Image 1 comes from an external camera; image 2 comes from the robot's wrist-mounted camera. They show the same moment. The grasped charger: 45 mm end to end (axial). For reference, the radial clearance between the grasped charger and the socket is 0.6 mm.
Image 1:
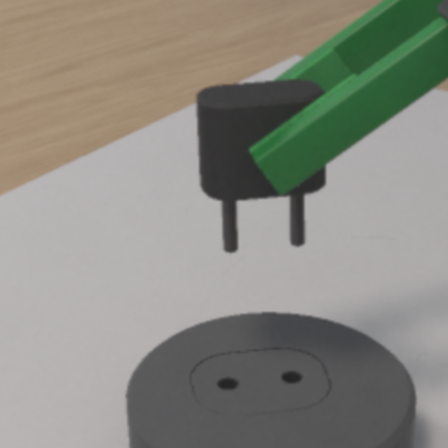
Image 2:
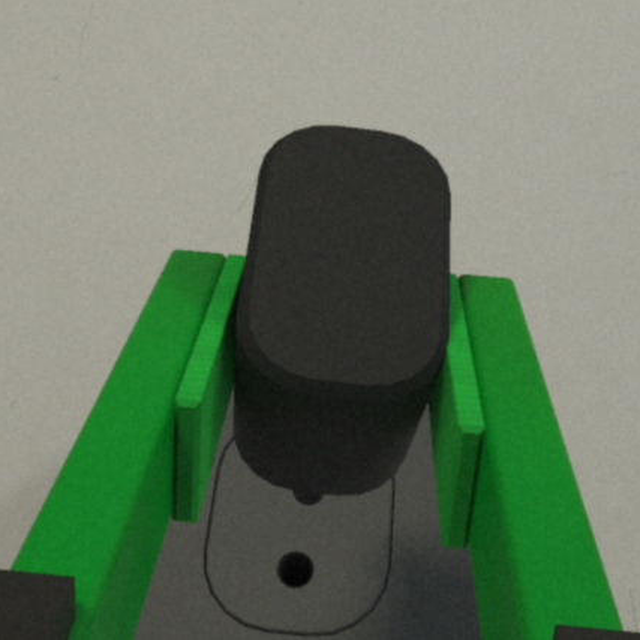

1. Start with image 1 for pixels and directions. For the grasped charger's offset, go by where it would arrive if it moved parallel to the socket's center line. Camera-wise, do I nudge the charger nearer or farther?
nearer

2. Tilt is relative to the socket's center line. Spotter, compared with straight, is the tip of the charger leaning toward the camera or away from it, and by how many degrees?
Toward the camera, 6°

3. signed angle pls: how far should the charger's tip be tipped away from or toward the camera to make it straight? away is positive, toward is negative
+6°

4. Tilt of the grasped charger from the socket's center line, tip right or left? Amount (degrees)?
1 deg right
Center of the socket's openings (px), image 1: [259, 380]
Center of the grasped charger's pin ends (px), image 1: [264, 247]
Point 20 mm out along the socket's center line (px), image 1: [259, 322]
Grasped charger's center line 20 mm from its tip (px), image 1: [262, 180]
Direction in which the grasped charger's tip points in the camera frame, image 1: [0.06, 0.93, 0.37]
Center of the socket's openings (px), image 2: [301, 515]
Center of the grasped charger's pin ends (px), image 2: [314, 426]
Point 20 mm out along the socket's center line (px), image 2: [296, 470]
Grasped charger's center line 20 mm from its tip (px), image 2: [327, 359]
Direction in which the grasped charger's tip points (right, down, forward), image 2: [-0.08, 0.57, 0.82]
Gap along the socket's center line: 42.3 mm
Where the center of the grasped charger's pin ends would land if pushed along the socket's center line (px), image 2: [321, 531]
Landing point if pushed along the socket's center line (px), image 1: [265, 372]

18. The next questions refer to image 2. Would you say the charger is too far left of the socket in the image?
No

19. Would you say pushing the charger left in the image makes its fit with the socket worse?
No
